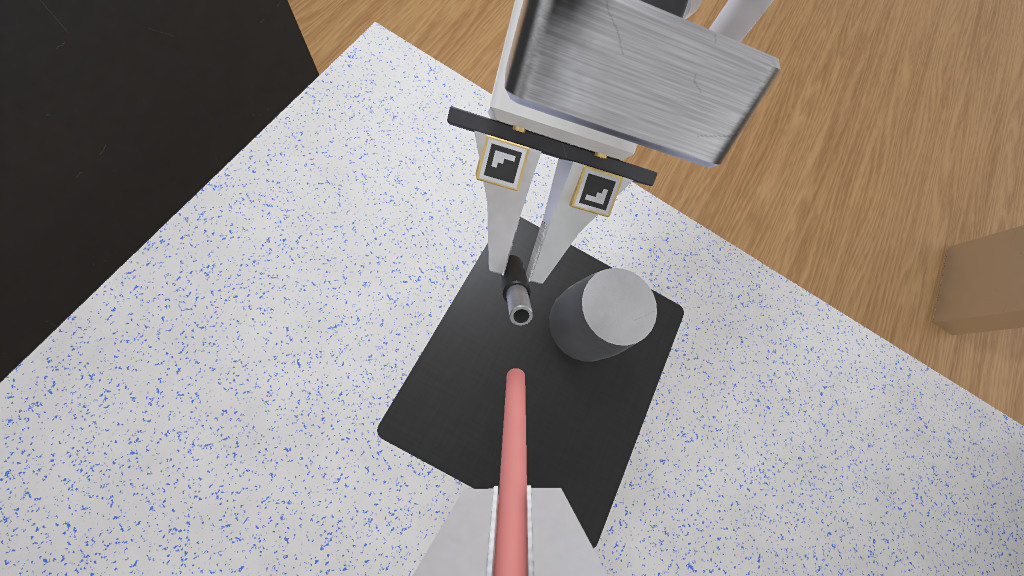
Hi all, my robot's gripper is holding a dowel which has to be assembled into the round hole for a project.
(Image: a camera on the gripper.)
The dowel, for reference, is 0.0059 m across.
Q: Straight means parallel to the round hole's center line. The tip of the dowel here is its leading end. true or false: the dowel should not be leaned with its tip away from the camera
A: true
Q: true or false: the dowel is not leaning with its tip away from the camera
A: false
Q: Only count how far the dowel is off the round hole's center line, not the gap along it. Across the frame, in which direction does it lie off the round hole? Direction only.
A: left
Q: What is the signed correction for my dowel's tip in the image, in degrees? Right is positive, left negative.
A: -5°
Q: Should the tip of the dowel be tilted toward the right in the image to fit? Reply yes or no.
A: no
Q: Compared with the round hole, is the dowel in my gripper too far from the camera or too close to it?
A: It's too far from the camera.
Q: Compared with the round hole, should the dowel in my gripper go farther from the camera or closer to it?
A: It should go closer to the camera.
